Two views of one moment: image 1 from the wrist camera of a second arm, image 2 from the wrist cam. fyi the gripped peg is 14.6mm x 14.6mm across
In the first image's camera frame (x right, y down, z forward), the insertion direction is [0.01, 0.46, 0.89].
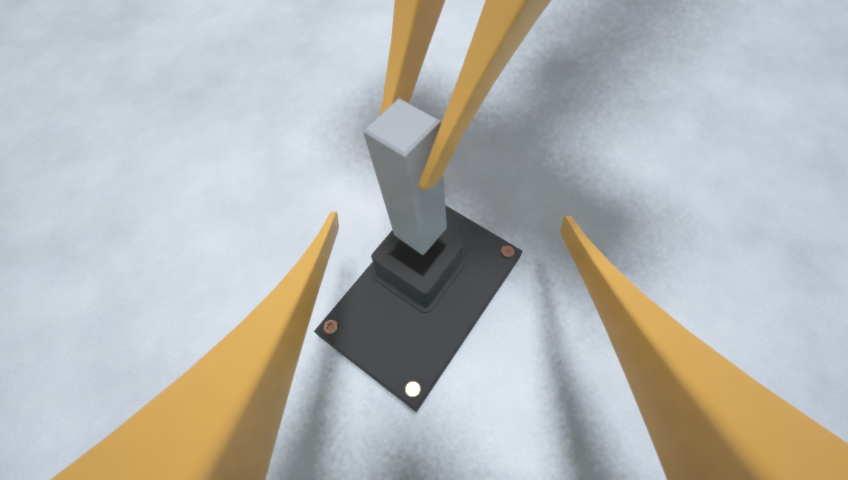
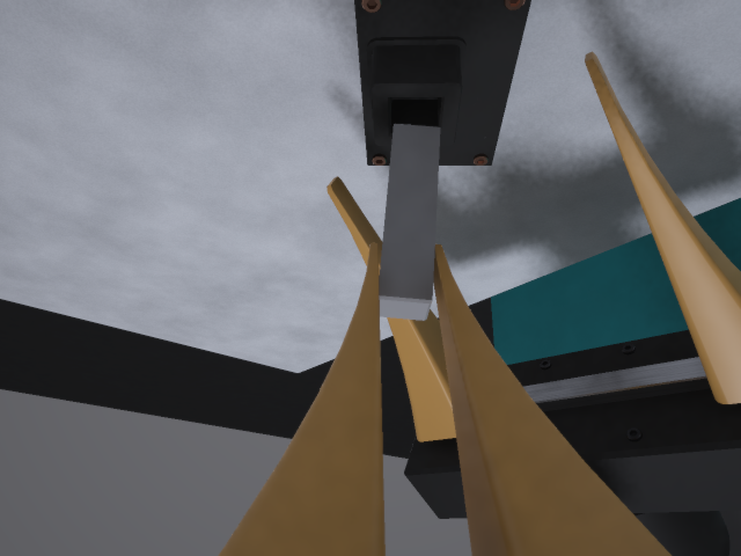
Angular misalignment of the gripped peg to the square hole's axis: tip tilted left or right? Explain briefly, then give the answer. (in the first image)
Tip at [420, 232]
50 mm back along its center line: [405, 148]
If it were straight, that would be at [417, 147]
The difference has a component of 12.1 px left
At about 3.56 px/mm, that's 12.1 / 3.56 = 3.4 mm
Its back end leans asin(3.4 / 50) = 4° that way, so its tip points right
Final answer: right
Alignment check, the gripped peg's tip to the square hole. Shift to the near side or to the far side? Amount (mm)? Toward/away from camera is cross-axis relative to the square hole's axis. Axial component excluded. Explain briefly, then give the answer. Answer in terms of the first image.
The first image: tip at [420, 232], square hole at [418, 249]
The second image: tip at [415, 139], square hole at [415, 117]
Let g be the gap along the axis, d the offset away from the first image's camera, and s the offset to the right in the first image
s ≈ 1.2 mm
In the first image it looks 6.5 mm out along the axis: 0.44 g + 0.9 d - 0.01 s = 6.5
In the second image it looks 6.6 mm out along the axis: 0.72 g - 0.56 d - 0.41 s = 6.6
Solving: g = 11.2 mm, d = 1.8 mm
Final answer: near side, 1.8 mm
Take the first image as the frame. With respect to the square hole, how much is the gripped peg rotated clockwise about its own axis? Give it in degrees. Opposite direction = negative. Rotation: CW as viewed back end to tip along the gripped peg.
3
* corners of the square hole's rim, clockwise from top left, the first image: [413, 224], [446, 244], [422, 275], [389, 253]
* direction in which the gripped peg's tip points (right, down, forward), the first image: [0.08, 0.46, 0.89]
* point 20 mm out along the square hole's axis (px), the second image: [415, 165]
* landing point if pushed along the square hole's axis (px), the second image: [415, 113]
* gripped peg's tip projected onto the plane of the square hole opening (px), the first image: [420, 245]
